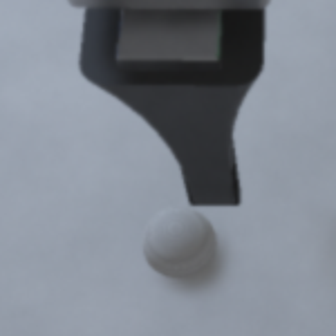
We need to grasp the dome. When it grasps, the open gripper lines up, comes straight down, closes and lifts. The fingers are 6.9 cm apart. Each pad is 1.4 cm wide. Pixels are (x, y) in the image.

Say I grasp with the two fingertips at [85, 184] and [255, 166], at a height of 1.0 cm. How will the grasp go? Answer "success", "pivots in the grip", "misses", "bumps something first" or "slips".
misses
